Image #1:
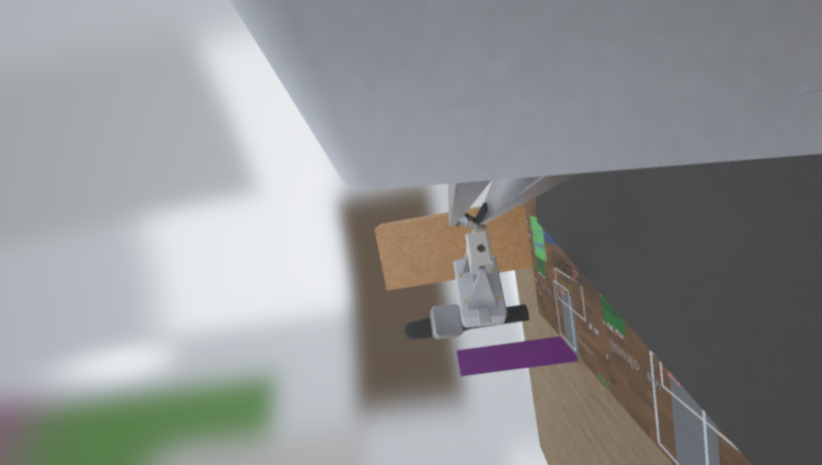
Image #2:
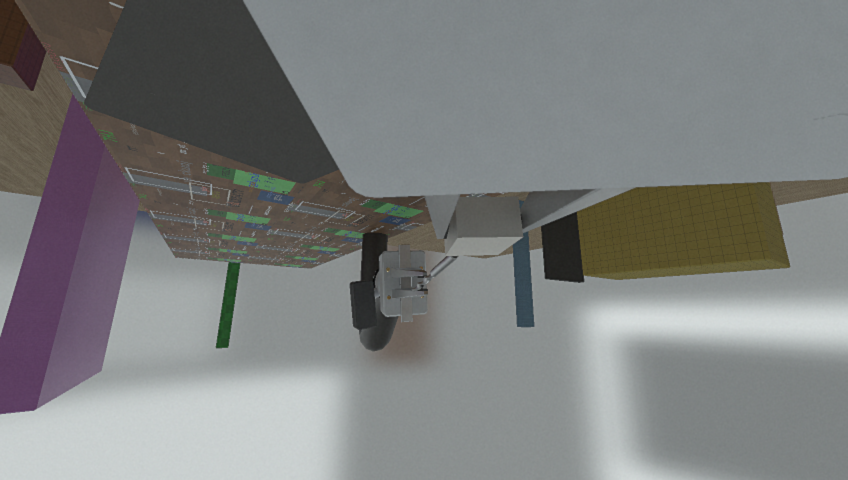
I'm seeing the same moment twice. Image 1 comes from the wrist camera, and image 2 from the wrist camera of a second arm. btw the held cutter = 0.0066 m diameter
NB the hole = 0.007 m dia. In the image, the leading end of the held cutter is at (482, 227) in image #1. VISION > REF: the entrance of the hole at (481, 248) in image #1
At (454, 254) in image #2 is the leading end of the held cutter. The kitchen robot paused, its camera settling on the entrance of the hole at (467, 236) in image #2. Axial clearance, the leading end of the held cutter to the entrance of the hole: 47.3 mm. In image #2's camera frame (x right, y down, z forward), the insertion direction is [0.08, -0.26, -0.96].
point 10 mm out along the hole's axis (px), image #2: (464, 240)
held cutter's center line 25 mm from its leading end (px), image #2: (440, 267)
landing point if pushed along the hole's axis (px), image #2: (469, 236)
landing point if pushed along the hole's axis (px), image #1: (481, 247)
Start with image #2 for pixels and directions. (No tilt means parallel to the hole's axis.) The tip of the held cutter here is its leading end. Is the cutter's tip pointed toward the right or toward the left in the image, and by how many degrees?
Toward the right, 17°
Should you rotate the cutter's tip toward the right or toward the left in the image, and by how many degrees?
Toward the left, 17°
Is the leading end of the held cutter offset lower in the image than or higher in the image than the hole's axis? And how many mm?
0.1 mm lower
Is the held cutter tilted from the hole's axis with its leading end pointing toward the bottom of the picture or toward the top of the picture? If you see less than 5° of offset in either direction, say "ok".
up
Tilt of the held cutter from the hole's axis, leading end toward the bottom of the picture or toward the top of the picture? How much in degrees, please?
11° up
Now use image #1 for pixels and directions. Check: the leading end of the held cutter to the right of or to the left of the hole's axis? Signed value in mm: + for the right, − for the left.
-0.3
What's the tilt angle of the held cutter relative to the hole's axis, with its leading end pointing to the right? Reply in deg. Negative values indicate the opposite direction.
+6
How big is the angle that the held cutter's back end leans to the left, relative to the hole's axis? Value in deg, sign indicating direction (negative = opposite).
+6
